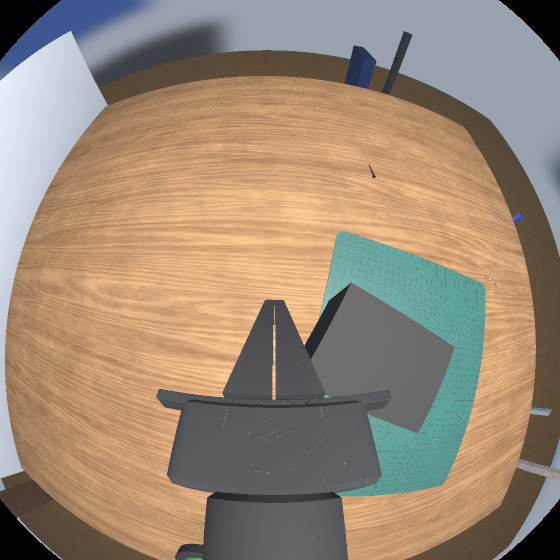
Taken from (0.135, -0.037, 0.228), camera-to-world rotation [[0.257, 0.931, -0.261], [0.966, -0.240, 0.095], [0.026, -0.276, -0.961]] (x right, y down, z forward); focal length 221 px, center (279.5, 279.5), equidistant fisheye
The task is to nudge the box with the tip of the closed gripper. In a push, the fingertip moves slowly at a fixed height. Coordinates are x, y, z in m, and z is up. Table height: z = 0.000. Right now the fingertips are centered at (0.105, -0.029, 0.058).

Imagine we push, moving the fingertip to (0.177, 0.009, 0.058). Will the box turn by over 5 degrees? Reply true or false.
true

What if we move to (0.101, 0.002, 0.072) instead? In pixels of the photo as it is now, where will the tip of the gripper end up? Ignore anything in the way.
(313, 282)

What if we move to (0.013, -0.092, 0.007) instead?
(201, 245)

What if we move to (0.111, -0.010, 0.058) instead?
(299, 304)

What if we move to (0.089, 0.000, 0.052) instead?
(303, 276)

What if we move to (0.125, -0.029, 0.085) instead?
(282, 324)

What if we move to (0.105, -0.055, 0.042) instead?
(245, 312)

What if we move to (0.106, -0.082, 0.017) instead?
(222, 324)

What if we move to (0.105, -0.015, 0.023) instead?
(289, 304)
